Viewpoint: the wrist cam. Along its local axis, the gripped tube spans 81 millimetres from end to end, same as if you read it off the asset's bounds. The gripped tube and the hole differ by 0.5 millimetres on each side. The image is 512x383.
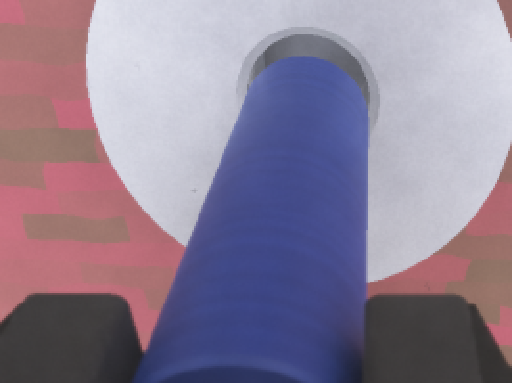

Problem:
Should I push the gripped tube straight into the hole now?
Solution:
Yes. It's lined up and straight, so guide it straight in.

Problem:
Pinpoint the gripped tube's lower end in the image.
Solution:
(306, 119)

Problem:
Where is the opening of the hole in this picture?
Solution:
(308, 101)

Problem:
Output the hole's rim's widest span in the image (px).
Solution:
127 px

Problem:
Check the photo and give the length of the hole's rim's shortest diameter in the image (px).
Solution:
118 px

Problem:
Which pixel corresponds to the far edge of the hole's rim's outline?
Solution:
(297, 157)

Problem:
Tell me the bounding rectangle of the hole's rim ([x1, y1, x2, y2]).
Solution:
[246, 37, 369, 158]

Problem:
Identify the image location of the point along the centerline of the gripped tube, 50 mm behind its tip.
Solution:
(278, 268)

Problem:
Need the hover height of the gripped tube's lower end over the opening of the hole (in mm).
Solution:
8.7 mm

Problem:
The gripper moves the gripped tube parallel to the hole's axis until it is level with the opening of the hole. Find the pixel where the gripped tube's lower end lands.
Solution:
(309, 102)

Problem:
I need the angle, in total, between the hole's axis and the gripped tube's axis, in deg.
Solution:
0 degrees
